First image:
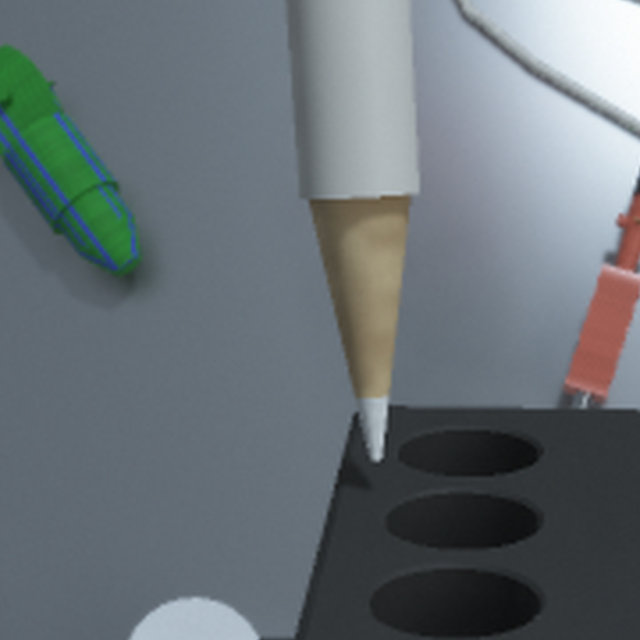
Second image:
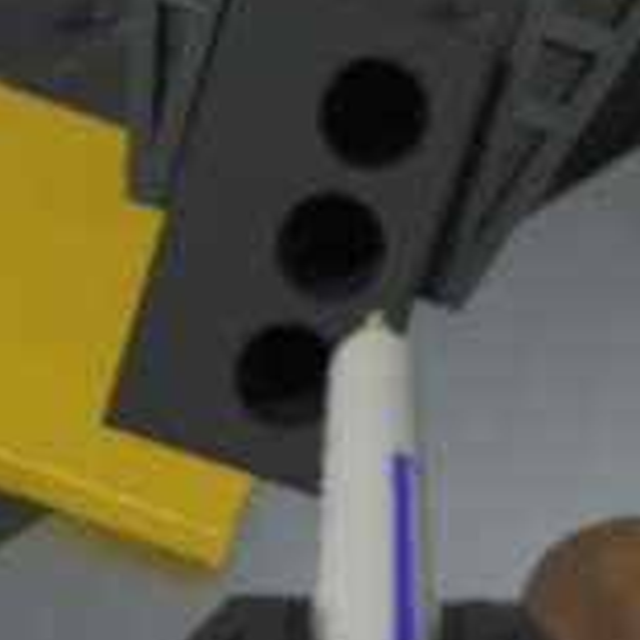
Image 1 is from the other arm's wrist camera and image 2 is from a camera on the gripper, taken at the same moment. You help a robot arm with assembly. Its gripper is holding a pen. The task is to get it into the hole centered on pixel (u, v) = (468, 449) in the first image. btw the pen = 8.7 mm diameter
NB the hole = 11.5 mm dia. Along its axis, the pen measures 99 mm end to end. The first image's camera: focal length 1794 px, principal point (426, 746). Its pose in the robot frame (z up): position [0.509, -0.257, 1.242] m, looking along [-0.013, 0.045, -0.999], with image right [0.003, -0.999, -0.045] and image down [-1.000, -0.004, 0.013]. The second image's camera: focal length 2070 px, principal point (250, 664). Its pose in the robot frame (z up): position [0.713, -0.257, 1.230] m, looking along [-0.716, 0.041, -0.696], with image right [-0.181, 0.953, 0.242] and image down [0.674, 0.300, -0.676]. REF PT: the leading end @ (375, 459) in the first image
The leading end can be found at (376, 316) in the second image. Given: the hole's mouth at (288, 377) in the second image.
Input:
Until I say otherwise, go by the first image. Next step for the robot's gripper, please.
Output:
Tilt the pen's back end 3° to the right and 11° nearer to the camera, pivoting on its leading end. Shift the pen 7 mm to the right and 9 mm further from the camera. Then guide it straight in.
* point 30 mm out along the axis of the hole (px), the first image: (472, 57)
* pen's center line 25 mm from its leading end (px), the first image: (354, 111)
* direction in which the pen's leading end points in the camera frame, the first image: [0.05, 0.95, 0.32]
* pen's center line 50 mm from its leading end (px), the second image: (374, 490)
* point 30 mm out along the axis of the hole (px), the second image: (275, 418)
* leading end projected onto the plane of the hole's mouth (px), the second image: (376, 314)
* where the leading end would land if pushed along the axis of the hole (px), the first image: (376, 491)
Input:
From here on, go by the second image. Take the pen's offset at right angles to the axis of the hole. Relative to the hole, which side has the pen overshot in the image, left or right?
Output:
Right
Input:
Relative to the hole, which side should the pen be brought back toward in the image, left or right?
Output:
Left
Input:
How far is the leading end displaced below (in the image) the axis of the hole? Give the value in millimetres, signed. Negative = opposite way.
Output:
-7
